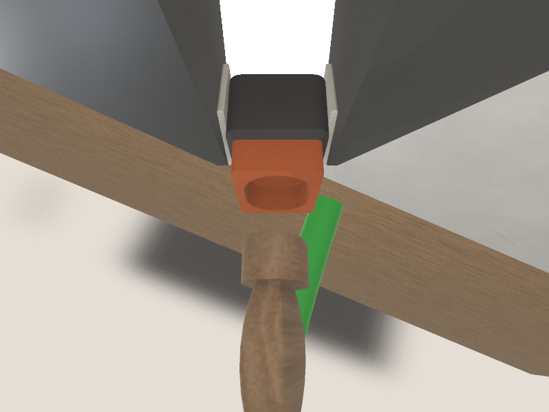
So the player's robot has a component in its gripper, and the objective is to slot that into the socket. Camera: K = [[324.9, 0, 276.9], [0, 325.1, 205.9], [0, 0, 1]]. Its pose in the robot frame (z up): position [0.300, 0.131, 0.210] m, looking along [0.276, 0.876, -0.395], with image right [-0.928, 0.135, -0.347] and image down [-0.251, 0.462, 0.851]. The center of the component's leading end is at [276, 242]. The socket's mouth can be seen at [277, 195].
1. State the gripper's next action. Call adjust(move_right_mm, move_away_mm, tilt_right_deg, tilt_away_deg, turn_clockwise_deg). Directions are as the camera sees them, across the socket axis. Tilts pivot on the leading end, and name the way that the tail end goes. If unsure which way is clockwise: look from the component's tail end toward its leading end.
adjust(0.2, -0.4, 0, 0, 16)
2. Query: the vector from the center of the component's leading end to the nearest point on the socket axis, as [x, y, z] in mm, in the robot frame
[-0.3, -0.4, -0.1]
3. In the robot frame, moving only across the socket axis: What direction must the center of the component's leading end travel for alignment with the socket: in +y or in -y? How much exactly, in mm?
-y, 0.4 mm
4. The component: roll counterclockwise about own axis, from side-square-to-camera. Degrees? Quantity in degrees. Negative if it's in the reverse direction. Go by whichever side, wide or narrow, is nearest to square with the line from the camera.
16
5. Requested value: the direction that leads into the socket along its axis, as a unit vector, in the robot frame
[0.34, -0.10, -0.94]
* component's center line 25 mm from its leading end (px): [276, 373]
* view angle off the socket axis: 66°
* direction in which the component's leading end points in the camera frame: [0.00, -0.93, 0.37]
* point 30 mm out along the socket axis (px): [277, 339]
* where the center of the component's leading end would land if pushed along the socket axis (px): [276, 195]
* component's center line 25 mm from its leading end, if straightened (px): [276, 373]
